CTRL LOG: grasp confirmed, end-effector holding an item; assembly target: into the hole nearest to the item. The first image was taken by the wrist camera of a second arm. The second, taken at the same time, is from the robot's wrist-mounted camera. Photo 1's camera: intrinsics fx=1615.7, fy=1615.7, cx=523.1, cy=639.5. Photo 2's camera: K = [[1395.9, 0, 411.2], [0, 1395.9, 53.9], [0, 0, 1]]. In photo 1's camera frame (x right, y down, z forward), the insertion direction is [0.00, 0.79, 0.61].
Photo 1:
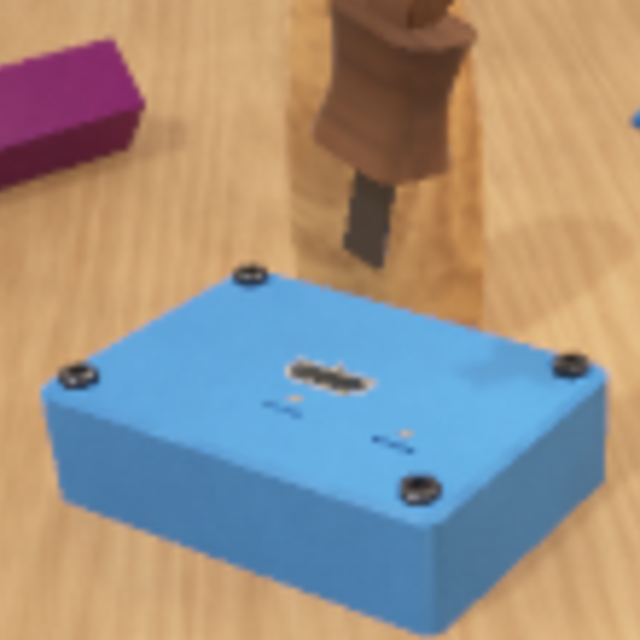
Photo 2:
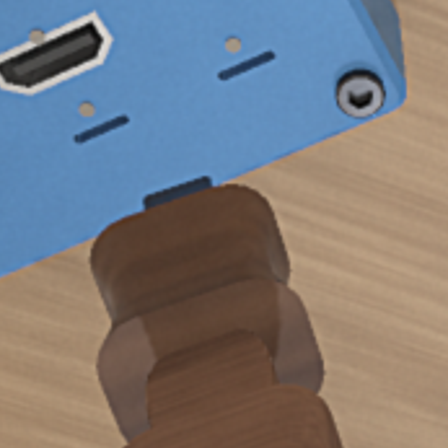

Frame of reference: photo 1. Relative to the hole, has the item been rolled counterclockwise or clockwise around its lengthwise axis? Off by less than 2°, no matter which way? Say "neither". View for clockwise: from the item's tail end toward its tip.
clockwise

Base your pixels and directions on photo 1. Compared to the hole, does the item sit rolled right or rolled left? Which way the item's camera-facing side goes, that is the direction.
left

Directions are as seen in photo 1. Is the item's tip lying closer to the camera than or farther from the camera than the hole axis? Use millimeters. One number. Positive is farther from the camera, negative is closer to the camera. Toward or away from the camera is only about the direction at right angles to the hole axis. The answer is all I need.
6

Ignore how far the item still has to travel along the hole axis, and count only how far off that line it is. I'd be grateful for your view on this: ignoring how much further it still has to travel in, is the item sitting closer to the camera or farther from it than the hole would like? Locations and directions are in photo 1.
farther

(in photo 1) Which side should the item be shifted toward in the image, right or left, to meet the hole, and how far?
Right, 3 mm

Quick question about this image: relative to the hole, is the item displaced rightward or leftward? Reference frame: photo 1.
It's displaced leftward.

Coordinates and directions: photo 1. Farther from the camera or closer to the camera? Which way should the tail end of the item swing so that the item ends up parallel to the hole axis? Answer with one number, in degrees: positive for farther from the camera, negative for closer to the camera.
6

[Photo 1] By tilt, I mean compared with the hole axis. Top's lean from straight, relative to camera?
6° toward the camera.

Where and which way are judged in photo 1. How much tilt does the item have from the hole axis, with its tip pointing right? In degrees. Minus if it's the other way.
-12

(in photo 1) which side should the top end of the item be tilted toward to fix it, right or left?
left
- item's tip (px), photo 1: [362, 258]
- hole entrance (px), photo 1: [393, 444]
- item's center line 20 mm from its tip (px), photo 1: [383, 130]
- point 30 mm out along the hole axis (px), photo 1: [382, 261]
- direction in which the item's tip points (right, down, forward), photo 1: [-0.21, 0.72, 0.66]
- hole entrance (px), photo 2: [246, 65]
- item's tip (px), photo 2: [177, 189]
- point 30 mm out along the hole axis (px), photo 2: [233, 199]
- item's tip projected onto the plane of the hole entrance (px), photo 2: [196, 66]
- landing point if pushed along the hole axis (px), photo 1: [373, 427]

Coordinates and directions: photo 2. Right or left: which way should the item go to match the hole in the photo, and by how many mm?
Right, 6 mm

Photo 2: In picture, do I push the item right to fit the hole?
Yes
